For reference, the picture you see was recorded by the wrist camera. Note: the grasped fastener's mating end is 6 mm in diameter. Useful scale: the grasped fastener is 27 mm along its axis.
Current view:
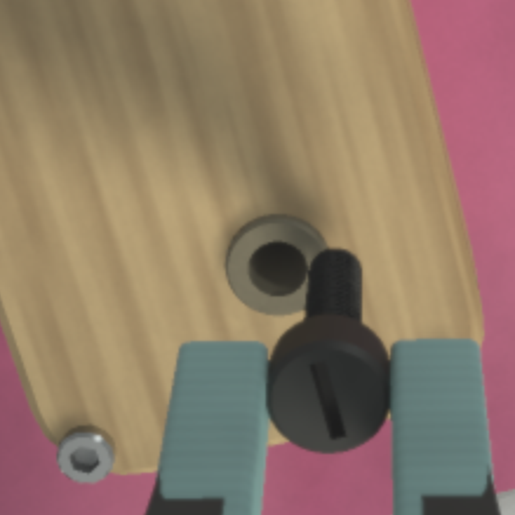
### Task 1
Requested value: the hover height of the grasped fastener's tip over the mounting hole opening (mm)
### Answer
3.6 mm
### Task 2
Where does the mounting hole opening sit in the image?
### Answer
(277, 269)
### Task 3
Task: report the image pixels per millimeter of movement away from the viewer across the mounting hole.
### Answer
8.3
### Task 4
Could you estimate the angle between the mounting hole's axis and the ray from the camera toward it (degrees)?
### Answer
24.8 degrees
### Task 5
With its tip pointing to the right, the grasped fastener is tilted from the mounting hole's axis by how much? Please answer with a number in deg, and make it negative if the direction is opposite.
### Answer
0.0
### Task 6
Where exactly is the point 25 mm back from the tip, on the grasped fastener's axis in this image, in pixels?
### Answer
(328, 387)
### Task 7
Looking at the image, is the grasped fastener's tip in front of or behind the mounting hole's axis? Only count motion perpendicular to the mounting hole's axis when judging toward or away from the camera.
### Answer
in front
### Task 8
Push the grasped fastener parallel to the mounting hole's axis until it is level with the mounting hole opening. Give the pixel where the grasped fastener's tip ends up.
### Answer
(336, 257)
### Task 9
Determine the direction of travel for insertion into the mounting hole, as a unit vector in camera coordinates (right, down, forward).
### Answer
[-0.01, -0.26, 0.97]
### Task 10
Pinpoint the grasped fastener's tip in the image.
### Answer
(335, 271)
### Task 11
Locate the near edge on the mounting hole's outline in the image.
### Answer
(280, 241)
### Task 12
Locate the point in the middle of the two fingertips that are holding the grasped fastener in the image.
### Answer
(330, 373)
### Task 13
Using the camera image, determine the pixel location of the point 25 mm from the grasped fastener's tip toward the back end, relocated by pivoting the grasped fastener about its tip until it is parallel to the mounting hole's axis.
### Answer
(328, 387)
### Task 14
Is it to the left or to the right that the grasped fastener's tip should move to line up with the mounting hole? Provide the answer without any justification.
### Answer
left
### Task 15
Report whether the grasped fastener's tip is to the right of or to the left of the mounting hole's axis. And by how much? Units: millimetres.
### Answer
right, 6.3 mm
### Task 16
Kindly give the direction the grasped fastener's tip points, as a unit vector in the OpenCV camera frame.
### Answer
[-0.01, -0.26, 0.97]
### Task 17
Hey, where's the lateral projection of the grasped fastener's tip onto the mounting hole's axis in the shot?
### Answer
(275, 283)
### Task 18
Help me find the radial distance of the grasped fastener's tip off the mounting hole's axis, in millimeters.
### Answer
6.6 mm
